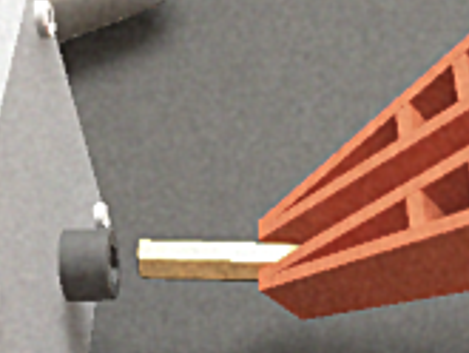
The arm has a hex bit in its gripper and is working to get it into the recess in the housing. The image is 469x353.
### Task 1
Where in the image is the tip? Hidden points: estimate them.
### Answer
(140, 260)
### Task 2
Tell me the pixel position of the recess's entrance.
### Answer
(114, 264)
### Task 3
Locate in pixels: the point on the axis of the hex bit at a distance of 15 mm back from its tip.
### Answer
(232, 262)
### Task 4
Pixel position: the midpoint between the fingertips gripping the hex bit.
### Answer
(280, 271)
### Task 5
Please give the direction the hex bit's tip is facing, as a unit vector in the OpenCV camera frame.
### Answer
[-1.00, -0.02, -0.03]
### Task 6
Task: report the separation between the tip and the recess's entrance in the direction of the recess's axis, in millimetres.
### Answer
4.1
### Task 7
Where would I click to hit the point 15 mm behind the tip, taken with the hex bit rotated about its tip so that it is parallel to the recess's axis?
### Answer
(232, 257)
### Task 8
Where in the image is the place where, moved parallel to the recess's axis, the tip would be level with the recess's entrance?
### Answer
(114, 260)
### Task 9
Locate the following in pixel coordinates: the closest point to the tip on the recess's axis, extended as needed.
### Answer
(139, 263)
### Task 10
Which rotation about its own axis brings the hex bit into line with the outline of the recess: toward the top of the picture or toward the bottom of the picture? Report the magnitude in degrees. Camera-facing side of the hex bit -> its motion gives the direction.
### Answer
Unclear from this view: somewhere between 24° up and 9° down. A closer look or another angle would help.
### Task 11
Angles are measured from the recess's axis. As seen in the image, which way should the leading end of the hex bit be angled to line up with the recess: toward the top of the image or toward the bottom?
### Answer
bottom
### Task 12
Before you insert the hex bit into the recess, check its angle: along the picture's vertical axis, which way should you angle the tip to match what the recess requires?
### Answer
Down
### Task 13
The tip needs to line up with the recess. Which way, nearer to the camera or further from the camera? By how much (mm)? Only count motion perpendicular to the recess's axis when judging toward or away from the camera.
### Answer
Hard to tell from this view: somewhere between 9.0 mm nearer and 1.0 mm further. A closer look or another angle would help.
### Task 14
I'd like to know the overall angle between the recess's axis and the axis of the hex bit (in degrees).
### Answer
3
